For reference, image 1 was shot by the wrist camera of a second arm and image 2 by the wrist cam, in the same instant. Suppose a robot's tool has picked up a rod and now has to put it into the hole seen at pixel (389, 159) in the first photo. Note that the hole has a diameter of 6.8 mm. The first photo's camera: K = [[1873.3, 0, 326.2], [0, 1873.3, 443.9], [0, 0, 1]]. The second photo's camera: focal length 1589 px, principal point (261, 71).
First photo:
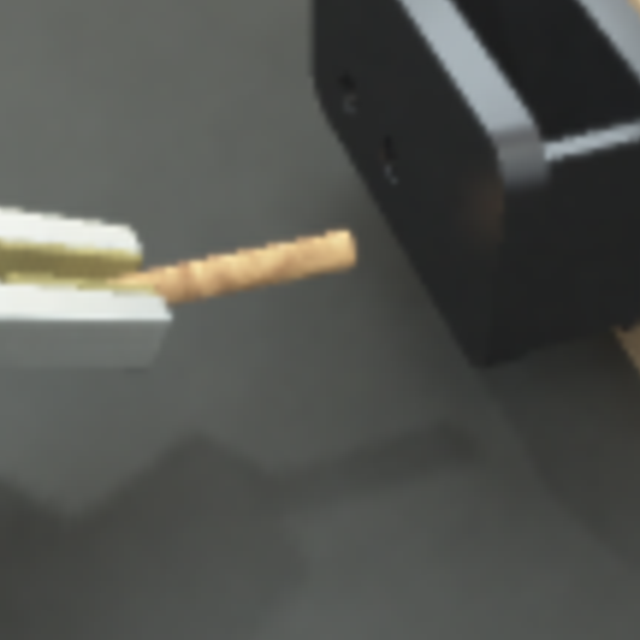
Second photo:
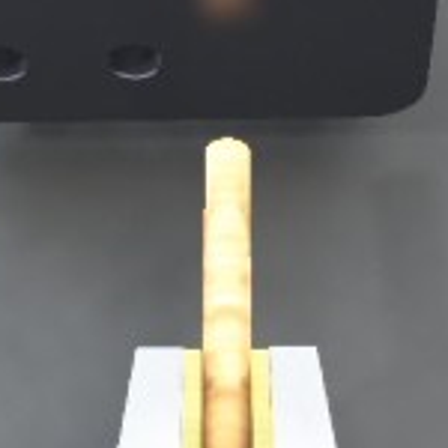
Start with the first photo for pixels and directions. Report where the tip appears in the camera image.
(348, 249)

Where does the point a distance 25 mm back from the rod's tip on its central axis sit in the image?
(193, 281)

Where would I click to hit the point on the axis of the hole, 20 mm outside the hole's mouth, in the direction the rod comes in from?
(270, 187)

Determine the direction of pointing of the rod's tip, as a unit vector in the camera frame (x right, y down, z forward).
[0.94, -0.22, 0.26]

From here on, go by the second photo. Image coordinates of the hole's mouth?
(134, 61)

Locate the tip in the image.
(227, 152)

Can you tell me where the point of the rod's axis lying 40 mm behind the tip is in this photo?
(227, 425)

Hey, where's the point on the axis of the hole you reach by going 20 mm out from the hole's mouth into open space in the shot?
(129, 184)

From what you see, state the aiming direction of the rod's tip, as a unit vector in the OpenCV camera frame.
[-0.01, -0.76, 0.65]

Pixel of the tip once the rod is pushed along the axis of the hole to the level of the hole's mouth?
(227, 83)

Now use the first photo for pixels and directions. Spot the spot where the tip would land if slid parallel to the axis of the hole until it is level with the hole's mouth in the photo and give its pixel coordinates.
(417, 232)

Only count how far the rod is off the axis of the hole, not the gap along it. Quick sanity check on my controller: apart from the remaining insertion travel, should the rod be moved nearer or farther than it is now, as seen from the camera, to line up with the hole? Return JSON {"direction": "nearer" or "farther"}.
{"direction": "farther"}

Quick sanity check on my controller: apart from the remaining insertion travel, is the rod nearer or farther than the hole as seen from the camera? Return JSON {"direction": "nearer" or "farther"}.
{"direction": "nearer"}

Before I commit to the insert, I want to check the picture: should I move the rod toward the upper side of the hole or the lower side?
Move it toward the upper side in the picture.

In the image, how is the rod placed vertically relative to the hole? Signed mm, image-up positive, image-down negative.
-12.1 mm

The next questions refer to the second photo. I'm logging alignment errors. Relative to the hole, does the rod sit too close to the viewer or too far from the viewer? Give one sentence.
It sits too far from the viewer.
